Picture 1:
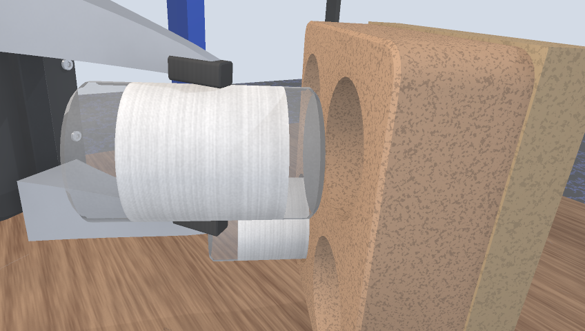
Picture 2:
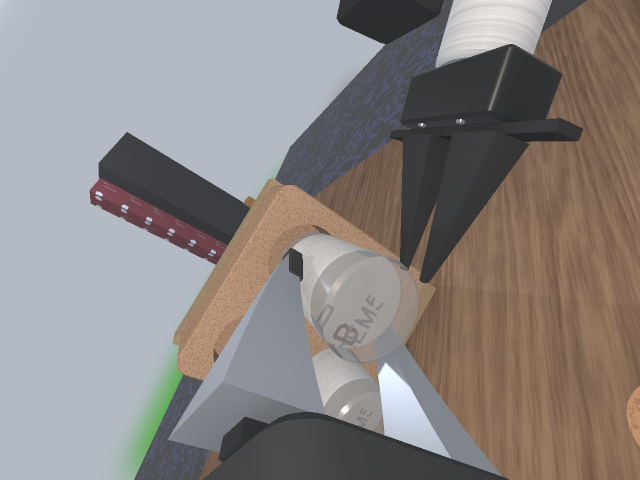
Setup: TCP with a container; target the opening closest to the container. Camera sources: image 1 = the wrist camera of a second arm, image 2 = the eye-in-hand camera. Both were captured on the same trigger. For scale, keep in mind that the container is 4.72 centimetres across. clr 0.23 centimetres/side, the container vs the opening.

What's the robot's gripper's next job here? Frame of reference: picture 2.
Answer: It's lined up and straight, so push it straight in.
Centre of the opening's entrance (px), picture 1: (341, 149)
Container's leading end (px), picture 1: (312, 153)
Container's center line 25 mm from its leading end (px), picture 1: (243, 153)
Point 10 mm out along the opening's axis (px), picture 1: (314, 149)
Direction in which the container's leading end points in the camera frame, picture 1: [0.99, 0.00, 0.13]
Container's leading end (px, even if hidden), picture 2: (312, 267)
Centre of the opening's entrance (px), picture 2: (305, 262)
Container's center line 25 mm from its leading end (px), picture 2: (327, 278)
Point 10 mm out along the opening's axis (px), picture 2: (310, 265)
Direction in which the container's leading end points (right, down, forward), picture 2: [-0.37, -0.16, 0.92]
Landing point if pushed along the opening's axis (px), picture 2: (307, 263)
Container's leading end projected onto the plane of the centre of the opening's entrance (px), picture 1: (340, 153)
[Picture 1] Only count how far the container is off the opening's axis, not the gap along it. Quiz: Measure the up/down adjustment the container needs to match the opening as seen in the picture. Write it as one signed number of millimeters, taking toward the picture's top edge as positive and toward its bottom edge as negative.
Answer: +1.6 mm
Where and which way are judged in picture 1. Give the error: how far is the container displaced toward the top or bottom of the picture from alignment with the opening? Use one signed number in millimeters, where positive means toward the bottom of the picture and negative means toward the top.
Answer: +1.6 mm
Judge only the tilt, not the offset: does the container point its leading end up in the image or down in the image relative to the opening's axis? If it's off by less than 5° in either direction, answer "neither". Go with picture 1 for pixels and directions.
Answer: neither
